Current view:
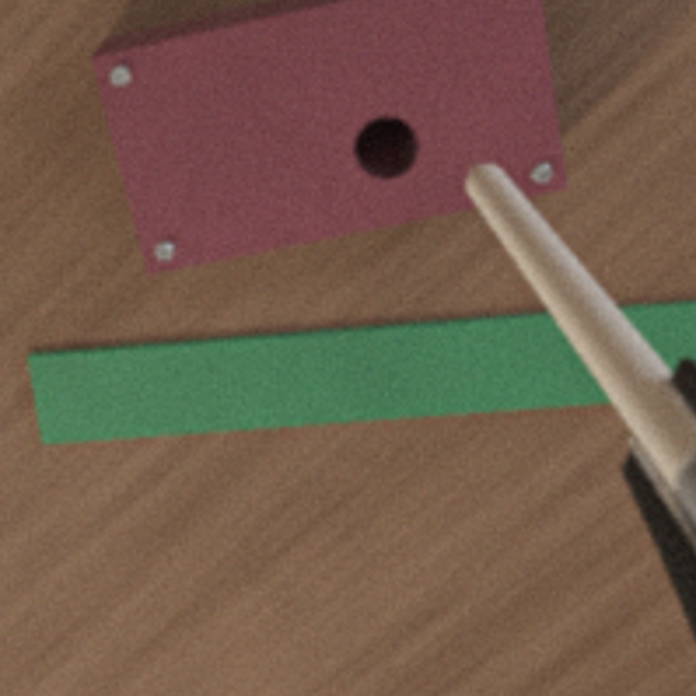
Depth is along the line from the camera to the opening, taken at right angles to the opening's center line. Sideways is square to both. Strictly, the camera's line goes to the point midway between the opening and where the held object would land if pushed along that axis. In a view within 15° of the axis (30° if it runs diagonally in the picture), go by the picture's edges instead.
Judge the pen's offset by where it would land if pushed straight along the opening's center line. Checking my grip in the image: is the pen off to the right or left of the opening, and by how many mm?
Right, 14.2 mm
